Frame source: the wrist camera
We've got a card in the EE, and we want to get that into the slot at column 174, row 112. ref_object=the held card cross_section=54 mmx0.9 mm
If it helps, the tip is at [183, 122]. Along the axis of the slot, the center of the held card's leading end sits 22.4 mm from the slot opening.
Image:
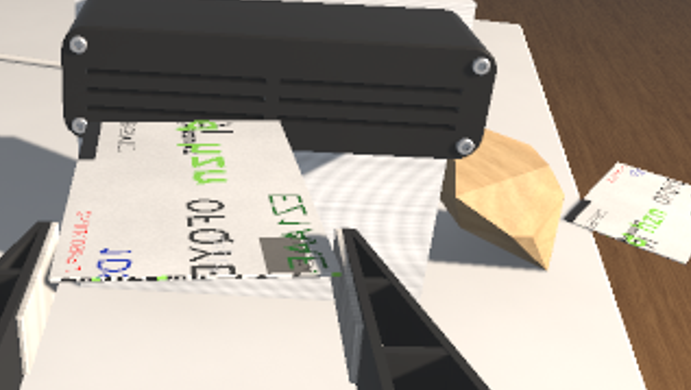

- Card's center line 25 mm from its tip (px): [186, 155]
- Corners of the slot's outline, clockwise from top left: [87, 105], [262, 114], [262, 120], [87, 111]
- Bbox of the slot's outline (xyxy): [87, 105, 262, 120]
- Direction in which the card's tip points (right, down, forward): [-0.05, -0.35, 0.94]
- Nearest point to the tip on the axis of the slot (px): [169, 144]
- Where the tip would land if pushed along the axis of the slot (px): [187, 92]
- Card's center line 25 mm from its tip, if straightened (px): [178, 163]

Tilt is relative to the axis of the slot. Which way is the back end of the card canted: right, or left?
It's canted right.

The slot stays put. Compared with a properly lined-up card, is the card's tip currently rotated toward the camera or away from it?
The tip is rotated 5° away from the camera.

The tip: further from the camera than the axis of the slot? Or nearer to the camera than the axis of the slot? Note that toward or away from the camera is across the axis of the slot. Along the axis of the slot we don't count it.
Nearer

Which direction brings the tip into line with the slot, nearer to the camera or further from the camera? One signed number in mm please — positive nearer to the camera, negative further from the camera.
-7.3
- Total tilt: 7°
